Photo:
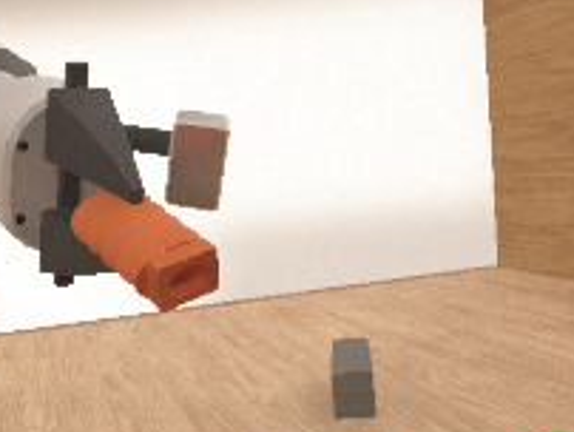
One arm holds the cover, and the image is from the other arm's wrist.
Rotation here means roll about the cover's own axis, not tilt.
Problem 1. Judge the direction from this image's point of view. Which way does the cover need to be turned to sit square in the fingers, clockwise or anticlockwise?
clockwise
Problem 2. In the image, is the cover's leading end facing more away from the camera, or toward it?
toward
